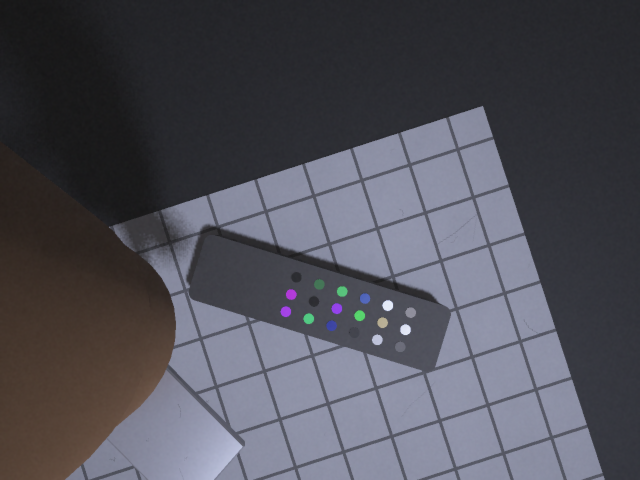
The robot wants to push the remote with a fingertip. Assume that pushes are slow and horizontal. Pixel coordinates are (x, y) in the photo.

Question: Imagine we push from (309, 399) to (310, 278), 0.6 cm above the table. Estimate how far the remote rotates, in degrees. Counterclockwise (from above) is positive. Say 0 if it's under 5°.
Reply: -23
